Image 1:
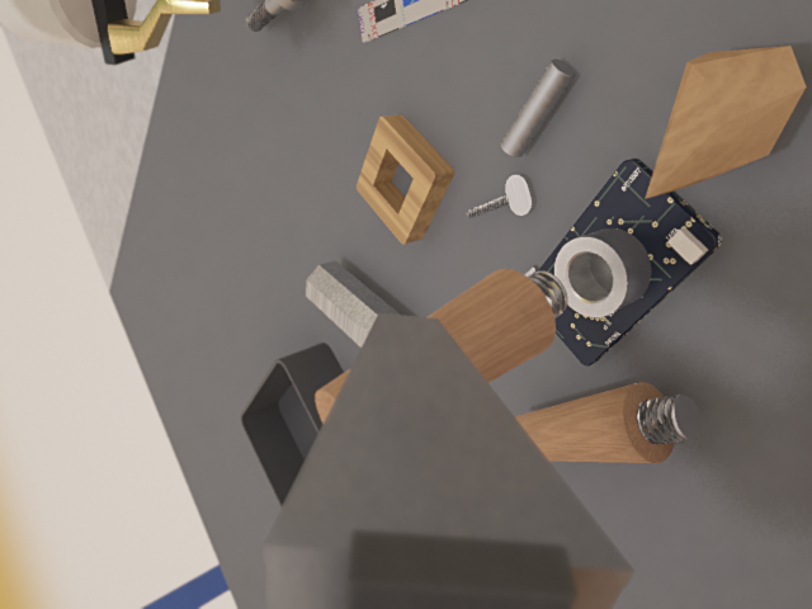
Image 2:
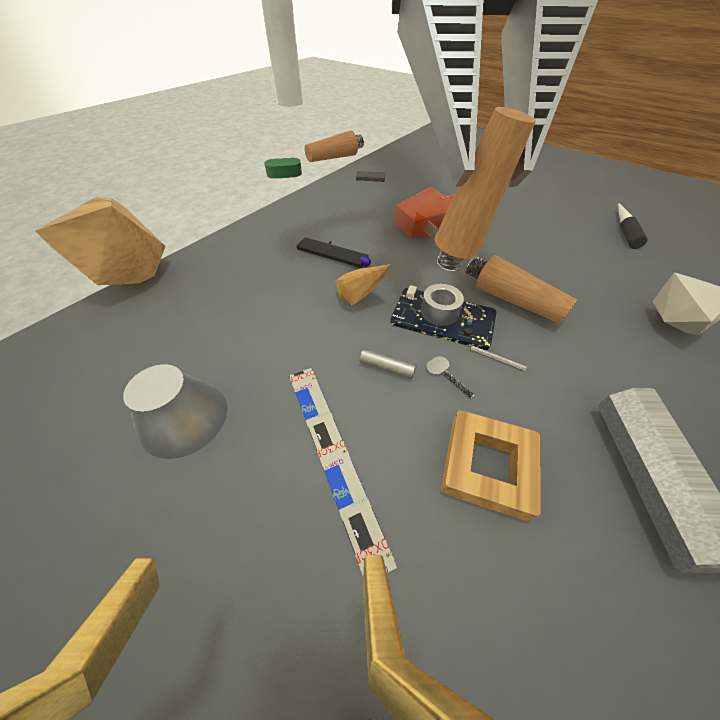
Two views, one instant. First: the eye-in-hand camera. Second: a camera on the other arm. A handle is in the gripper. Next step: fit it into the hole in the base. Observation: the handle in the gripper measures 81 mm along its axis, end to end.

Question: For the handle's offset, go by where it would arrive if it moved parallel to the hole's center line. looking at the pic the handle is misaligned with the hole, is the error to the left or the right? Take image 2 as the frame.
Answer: to the left

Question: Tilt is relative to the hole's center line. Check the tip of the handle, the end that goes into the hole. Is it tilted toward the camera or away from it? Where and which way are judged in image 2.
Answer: Toward the camera

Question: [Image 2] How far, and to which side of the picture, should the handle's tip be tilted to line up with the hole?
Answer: 9.1° to the right

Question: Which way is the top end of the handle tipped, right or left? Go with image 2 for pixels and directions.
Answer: It's tipped right.
